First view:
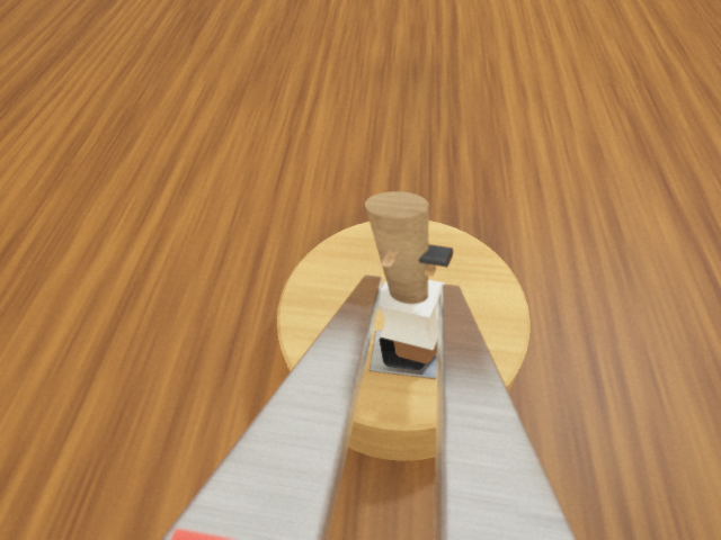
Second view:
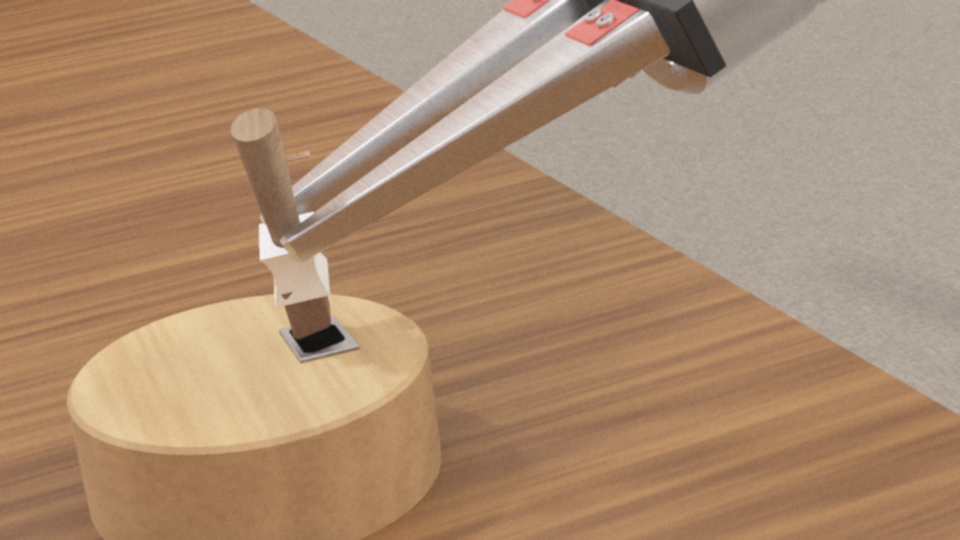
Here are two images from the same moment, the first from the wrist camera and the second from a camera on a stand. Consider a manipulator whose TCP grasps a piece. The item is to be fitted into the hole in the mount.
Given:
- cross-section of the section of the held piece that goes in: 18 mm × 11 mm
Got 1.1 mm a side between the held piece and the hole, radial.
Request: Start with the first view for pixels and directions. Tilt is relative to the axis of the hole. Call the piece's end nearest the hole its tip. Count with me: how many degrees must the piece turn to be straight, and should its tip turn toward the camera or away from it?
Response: 9.2 degrees, away from the camera.
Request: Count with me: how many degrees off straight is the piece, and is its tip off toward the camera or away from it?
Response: 9.2 degrees, toward the camera.
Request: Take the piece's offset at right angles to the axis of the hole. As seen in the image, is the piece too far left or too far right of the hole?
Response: Too far right
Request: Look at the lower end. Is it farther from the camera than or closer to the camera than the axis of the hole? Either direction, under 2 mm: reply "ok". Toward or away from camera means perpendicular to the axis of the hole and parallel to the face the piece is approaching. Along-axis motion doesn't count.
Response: ok
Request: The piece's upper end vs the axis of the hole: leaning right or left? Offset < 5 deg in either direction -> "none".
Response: left
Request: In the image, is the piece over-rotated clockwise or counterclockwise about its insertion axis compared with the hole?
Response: clockwise
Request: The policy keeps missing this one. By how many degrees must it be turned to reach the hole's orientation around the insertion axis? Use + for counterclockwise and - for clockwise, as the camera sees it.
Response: 15.0°
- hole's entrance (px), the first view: [404, 352]
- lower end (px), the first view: [416, 348]
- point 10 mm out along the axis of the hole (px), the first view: [405, 339]
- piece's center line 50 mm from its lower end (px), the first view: [401, 241]
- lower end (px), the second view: [312, 318]
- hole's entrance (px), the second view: [318, 336]
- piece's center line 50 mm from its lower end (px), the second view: [266, 167]
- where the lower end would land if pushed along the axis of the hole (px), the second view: [314, 331]
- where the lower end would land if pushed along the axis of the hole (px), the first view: [416, 353]
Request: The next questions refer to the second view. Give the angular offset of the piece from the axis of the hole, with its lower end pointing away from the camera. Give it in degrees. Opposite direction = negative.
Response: 9.8
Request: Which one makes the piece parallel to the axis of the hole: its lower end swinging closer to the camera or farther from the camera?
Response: closer
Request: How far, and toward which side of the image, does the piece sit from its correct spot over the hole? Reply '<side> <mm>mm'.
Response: left 0.9mm
